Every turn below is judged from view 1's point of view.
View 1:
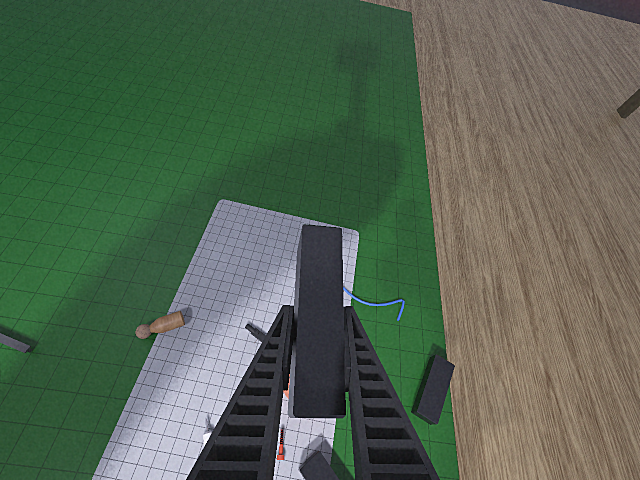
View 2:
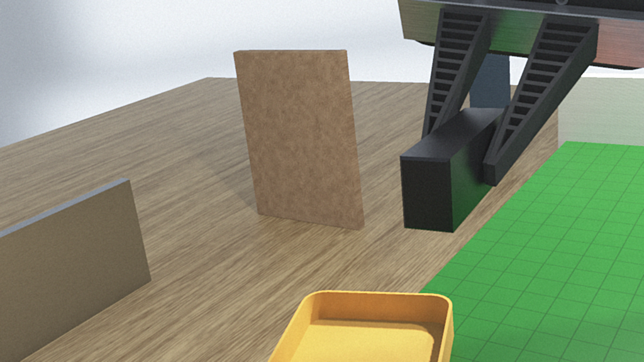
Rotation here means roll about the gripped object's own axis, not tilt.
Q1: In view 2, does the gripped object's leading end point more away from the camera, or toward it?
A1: toward
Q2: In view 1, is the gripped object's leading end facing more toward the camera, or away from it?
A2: away
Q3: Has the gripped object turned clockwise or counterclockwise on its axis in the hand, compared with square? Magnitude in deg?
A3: clockwise, 8°
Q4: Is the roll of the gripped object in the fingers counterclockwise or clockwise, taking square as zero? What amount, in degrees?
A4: clockwise, 8°
